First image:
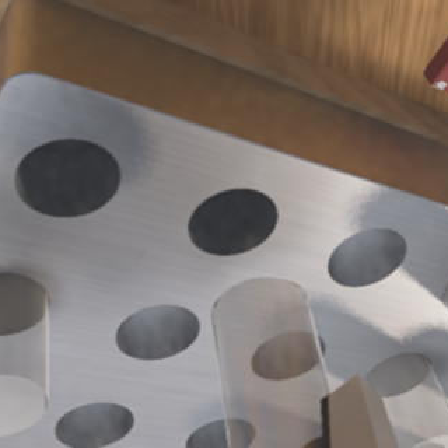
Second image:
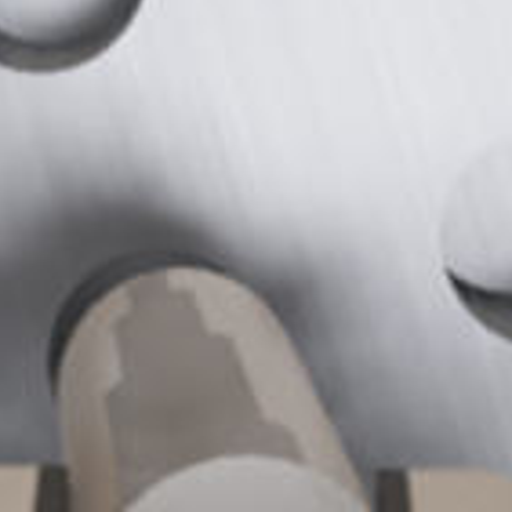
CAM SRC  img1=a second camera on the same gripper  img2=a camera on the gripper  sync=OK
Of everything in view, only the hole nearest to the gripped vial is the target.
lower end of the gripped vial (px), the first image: (259,305)
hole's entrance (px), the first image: (233,223)
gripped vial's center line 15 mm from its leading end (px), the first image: (271,369)
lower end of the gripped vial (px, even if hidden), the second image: (177,388)
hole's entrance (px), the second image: (158,361)
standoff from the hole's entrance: 20.5 mm
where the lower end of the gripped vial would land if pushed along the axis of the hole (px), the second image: (176,320)
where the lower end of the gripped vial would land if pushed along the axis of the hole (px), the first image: (239,234)

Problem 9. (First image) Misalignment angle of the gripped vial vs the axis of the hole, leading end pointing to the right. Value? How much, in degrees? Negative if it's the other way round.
4

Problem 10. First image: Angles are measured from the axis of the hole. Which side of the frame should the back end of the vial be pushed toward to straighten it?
Right

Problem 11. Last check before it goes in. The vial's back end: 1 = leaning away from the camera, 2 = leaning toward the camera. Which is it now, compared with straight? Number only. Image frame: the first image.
1

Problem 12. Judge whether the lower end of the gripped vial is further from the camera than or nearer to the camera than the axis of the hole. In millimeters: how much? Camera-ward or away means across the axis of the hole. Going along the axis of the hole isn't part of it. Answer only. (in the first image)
4.0 mm further

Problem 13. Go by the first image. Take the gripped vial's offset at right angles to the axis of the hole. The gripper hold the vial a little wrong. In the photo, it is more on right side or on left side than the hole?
Right side

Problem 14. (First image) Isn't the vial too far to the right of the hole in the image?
Yes

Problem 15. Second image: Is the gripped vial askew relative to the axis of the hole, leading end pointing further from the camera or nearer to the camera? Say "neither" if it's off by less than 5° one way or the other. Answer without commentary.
neither
